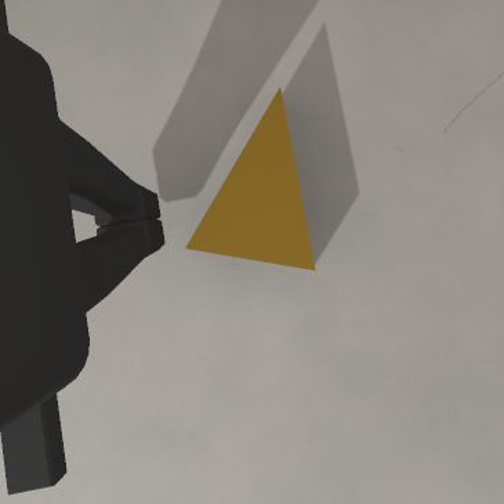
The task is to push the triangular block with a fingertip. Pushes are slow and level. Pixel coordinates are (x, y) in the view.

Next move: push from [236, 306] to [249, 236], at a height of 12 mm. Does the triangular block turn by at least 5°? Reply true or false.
false
